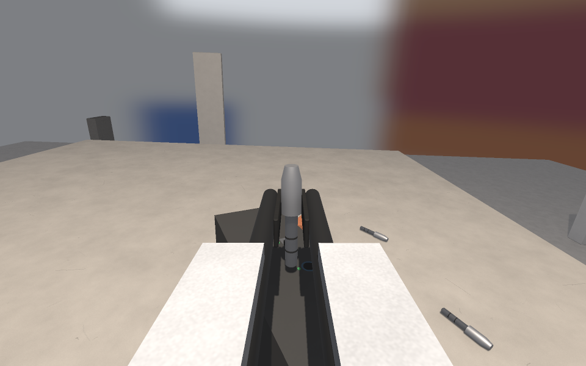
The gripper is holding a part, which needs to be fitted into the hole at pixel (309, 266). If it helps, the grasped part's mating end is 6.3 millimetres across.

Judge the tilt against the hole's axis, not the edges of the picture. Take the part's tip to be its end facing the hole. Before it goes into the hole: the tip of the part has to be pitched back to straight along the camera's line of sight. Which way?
Away from the lens
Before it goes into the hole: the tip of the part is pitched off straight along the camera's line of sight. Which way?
Toward the lens
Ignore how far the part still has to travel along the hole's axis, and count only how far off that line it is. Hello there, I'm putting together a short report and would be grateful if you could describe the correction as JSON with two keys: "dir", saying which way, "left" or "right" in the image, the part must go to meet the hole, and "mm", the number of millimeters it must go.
{"dir": "right", "mm": 10}
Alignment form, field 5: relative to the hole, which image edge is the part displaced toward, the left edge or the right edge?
Left edge
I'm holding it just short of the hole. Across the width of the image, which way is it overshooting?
To the left.
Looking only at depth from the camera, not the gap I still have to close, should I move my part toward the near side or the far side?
Toward the far side.
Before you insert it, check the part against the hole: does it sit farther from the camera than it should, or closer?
Closer
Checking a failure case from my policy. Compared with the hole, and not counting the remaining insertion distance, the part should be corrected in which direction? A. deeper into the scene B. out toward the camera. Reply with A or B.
A
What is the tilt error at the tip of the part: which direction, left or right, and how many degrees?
Right, 2°
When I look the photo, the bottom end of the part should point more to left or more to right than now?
left
